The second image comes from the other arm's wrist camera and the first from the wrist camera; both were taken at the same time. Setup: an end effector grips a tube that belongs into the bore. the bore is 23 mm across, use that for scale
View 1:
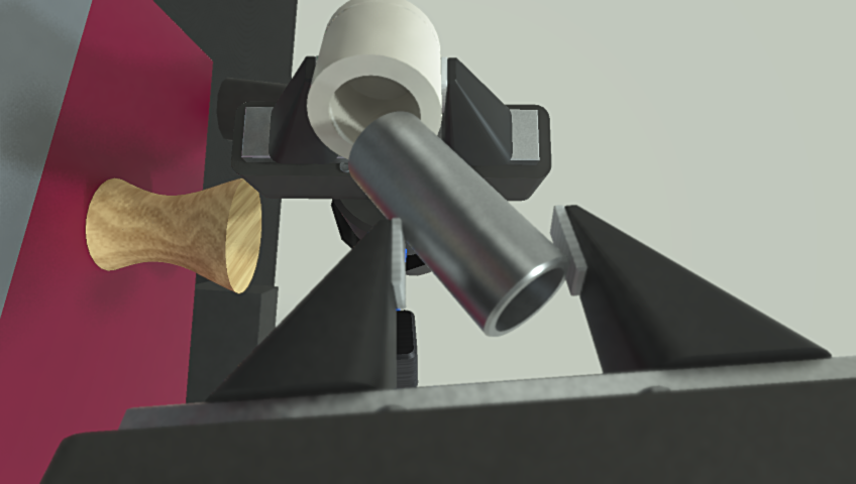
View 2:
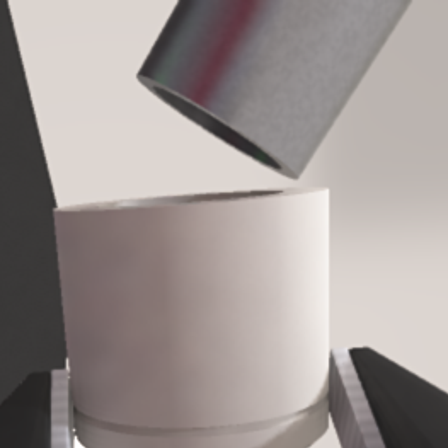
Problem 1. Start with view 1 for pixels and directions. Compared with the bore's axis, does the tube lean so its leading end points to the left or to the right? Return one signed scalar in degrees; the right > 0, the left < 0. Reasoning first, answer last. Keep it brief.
Leading end at [387, 151]
50 mm back along its center line: [523, 293]
If it were straight, that would be at [372, 332]
The difference has a component of 148.7 px to the right
At about 5.17 px/mm, that's 148.7 / 5.17 = 28.8 mm
Its tail end leans asin(28.8 / 50) = 35° that way, so its leading end points to the left
Answer: -35
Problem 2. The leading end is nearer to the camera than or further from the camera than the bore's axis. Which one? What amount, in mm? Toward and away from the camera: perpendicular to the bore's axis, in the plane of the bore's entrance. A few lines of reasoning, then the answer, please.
View 1: leading end at [387, 151], bore at [375, 116]
View 2: leading end at [217, 128], bore at [188, 198]
Let g be the gap along the axis, d the offset away from view 1's camera, and s the offset to the right in view 1
s ≈ 3.9 mm
In view 1 it looks 7.9 mm out along the axis: 0.61 g + 0.79 d - 0.02 s = 7.9
In view 2 it looks 7.5 mm out along the axis: 1.0 g - 0.04 d = 7.5
Solving: g = 7.7 mm, d = 4.2 mm
Answer: further, 4.2 mm
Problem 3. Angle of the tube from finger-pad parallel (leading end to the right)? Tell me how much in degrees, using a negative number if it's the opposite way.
-32
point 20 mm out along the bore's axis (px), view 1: [368, 171]
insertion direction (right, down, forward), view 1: [0.01, -0.79, 0.62]
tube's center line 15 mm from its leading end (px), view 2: [291, 5]
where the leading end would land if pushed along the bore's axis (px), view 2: [220, 197]
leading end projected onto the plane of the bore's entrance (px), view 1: [389, 131]
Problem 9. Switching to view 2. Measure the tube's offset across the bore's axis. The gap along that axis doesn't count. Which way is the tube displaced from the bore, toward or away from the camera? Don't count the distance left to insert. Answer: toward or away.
toward
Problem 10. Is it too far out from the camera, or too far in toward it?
Too far in toward the camera, 4.3 mm.
